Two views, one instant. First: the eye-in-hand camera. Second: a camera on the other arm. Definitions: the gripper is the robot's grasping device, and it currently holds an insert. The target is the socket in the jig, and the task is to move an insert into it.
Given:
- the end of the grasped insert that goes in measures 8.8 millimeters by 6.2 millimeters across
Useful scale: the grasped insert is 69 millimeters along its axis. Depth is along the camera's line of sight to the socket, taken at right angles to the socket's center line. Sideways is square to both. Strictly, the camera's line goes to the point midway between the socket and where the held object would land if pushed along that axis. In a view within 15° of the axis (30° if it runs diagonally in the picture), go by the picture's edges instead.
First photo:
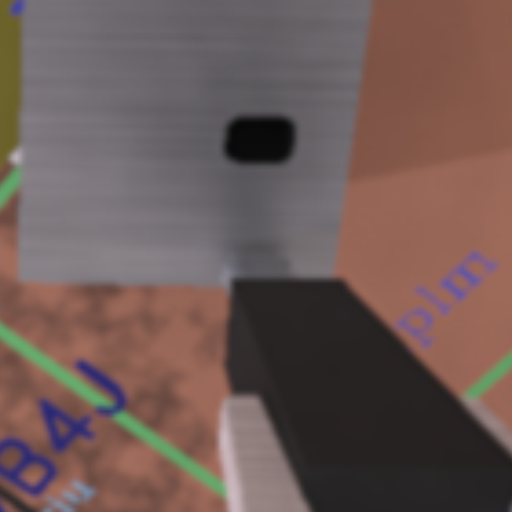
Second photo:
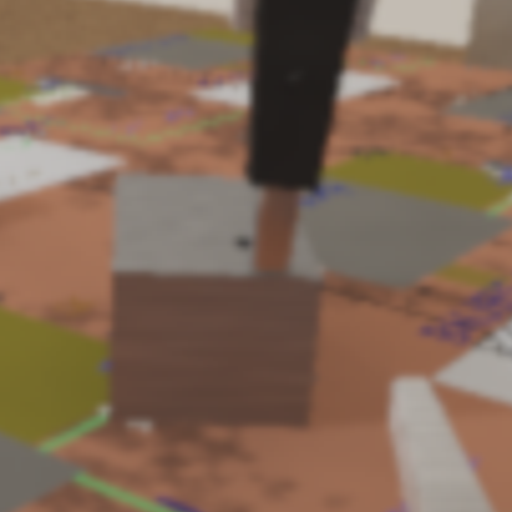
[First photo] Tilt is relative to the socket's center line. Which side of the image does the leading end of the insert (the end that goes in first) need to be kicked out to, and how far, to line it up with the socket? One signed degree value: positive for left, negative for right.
-5°

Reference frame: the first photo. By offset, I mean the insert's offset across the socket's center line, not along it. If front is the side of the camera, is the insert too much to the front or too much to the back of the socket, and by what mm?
Too much to the back, 17 mm.

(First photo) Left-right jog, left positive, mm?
-6 mm

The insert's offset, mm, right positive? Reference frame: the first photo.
-6 mm

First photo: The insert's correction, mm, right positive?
6 mm

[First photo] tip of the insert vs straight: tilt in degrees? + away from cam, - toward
+2°

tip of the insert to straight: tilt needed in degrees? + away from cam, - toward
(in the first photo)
-2°

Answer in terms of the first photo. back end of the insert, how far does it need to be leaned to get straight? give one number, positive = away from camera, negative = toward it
+2°
